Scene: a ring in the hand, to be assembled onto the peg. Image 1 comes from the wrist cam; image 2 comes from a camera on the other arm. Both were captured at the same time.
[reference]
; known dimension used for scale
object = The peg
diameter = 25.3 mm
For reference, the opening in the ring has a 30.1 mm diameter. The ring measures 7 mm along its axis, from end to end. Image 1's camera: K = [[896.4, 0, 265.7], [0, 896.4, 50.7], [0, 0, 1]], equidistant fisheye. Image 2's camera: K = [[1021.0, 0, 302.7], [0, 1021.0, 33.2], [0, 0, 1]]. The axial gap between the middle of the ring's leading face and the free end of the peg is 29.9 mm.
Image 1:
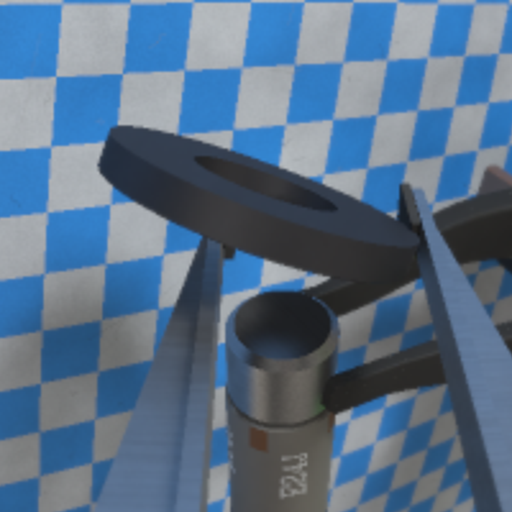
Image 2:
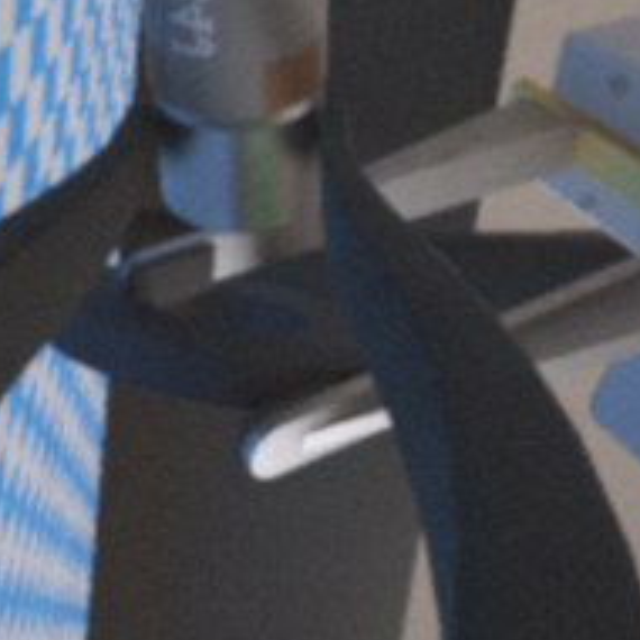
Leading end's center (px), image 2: (229, 308)
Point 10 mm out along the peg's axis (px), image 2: (245, 239)
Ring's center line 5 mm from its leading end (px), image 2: (224, 336)
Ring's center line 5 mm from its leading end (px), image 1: (261, 194)
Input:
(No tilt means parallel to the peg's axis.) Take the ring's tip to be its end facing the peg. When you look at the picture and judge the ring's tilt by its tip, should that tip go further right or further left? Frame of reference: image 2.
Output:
The tip should go further left.
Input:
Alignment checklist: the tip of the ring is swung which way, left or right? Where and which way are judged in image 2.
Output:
right
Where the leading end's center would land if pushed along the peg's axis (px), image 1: (254, 322)
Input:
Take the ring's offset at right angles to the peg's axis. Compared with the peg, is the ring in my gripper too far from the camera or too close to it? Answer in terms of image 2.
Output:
It's too far from the camera.
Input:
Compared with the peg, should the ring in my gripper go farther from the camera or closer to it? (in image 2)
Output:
It should go closer to the camera.
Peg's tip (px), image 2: (242, 190)
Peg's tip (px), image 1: (282, 323)
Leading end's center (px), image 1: (253, 217)
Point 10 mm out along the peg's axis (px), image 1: (283, 291)
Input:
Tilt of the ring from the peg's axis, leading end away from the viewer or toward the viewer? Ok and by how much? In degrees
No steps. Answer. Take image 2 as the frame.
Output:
Away, 32 degrees
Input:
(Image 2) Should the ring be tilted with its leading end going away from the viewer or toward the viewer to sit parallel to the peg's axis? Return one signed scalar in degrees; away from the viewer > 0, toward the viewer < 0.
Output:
-32
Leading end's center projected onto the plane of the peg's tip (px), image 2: (222, 172)
